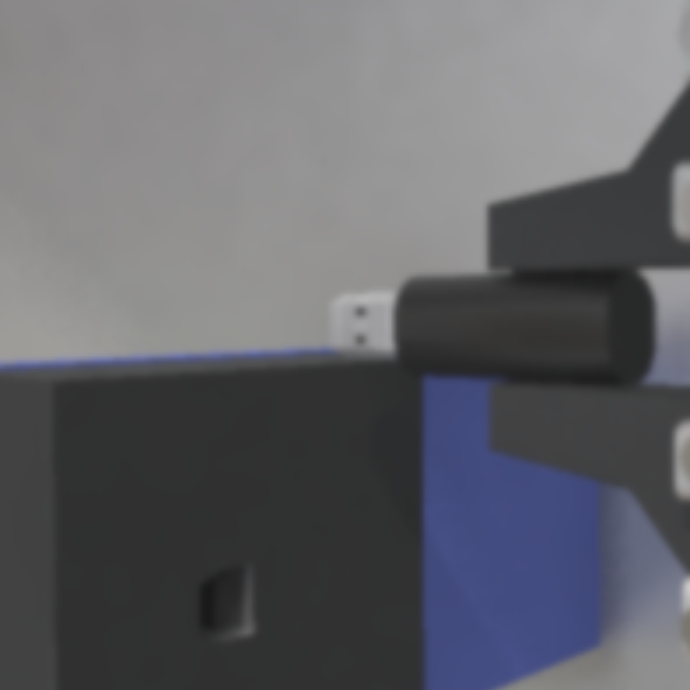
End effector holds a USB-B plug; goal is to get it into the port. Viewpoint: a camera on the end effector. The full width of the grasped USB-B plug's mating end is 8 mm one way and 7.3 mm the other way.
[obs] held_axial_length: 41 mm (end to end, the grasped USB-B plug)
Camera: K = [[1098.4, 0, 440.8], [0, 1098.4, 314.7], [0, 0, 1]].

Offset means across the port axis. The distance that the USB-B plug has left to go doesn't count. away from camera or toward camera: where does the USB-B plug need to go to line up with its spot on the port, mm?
toward camera, 8 mm
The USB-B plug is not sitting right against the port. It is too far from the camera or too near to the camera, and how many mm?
Too far from the camera, by 8 mm.
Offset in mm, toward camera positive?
-8 mm
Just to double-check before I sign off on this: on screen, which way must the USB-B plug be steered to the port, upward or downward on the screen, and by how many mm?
Downward, 36 mm
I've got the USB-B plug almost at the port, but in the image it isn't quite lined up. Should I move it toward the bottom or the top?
bottom
